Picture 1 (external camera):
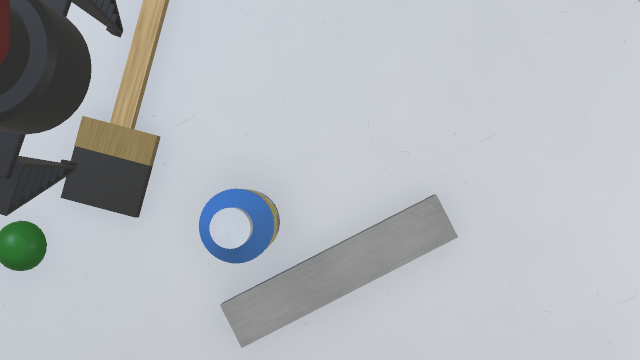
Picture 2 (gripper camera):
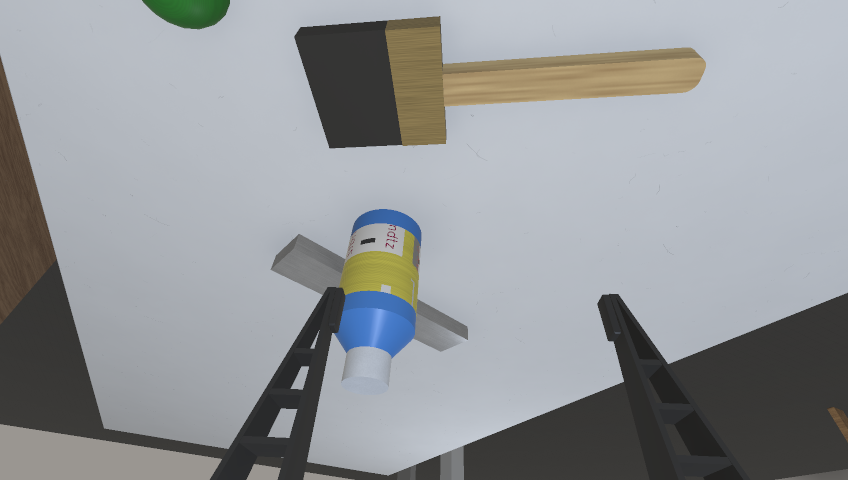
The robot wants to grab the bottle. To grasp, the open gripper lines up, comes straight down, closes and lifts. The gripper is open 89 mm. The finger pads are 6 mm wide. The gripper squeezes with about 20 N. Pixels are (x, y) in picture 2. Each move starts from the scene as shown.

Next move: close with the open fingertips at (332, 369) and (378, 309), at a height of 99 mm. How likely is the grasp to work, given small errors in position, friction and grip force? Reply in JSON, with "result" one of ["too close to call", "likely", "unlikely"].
{"result": "unlikely"}

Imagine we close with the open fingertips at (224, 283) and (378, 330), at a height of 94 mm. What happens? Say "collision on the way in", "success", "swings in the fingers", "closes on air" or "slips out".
collision on the way in

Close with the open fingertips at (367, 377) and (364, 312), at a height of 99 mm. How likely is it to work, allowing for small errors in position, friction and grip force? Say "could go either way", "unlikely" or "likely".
likely

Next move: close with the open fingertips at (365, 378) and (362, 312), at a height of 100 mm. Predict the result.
It's held firmly, and lifts cleanly.

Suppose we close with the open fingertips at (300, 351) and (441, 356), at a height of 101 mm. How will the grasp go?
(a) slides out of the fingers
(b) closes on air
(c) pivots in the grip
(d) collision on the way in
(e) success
e

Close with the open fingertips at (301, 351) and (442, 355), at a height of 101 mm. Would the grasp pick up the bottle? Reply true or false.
true

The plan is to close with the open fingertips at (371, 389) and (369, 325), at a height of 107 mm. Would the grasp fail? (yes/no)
no
